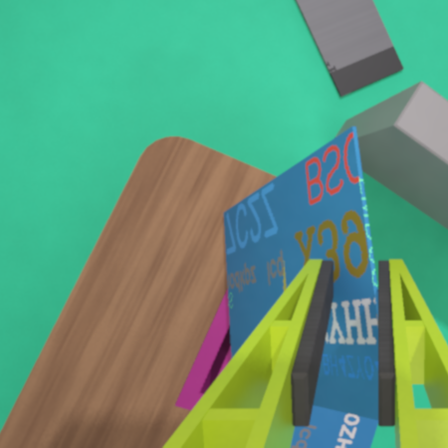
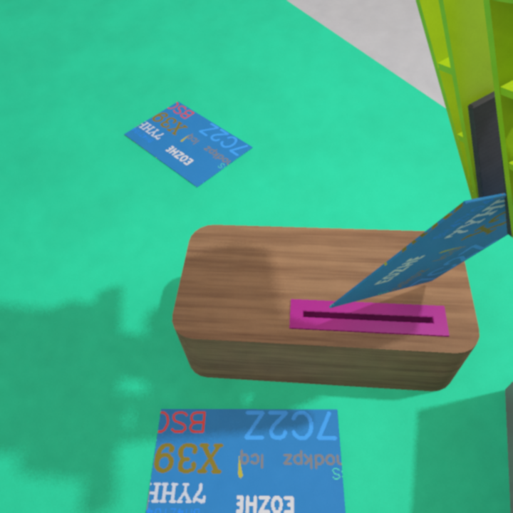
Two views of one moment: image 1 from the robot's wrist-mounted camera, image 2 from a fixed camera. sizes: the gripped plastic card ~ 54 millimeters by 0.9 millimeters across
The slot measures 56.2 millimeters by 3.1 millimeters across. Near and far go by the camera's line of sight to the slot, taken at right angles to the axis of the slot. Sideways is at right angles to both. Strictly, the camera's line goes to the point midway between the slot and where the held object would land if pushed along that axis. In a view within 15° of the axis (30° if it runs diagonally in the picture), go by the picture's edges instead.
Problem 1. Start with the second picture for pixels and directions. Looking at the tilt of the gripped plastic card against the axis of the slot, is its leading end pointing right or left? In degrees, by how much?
22 deg left
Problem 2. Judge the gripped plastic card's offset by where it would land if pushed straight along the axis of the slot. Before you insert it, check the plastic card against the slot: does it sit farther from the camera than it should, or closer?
Farther
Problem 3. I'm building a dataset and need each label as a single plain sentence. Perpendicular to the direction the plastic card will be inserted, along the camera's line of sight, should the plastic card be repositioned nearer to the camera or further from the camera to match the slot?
It should be repositioned nearer to the camera.
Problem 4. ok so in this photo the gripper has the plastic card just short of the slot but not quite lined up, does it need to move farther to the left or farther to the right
farther to the left
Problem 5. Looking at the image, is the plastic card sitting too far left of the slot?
No
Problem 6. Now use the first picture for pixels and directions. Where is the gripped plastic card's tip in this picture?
(229, 295)
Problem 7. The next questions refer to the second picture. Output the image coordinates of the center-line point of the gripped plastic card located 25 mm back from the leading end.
(414, 271)
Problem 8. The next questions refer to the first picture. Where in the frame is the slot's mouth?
(240, 312)
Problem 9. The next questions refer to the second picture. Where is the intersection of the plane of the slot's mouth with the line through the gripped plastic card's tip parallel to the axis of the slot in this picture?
(379, 304)
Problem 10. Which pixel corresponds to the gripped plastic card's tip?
(382, 293)
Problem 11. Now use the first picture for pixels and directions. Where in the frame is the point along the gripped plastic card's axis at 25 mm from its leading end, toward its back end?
(256, 289)
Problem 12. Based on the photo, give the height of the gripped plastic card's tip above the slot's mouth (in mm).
9.1
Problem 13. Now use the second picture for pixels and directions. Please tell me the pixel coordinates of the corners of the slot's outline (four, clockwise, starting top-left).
(303, 310), (432, 316), (433, 322), (303, 316)
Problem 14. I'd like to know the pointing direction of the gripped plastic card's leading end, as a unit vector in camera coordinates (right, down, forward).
[-0.27, 0.41, 0.87]
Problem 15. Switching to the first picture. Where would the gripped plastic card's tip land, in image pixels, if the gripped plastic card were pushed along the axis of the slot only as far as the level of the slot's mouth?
(229, 289)
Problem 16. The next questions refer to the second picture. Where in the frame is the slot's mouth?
(367, 316)
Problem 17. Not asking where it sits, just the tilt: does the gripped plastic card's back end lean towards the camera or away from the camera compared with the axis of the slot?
Towards
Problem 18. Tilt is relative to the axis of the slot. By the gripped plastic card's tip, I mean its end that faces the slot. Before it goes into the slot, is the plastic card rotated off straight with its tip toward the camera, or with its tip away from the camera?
It's rotated with its tip away from the camera.
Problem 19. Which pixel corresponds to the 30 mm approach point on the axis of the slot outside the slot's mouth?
(376, 278)
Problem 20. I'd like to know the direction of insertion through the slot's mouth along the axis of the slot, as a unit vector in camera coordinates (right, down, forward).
[0.06, 0.60, 0.79]
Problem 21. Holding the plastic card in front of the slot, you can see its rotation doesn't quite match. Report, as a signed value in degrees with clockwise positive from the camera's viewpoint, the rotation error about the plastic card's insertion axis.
-25 degrees
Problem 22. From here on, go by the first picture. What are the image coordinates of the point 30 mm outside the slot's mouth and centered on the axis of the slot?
(243, 339)
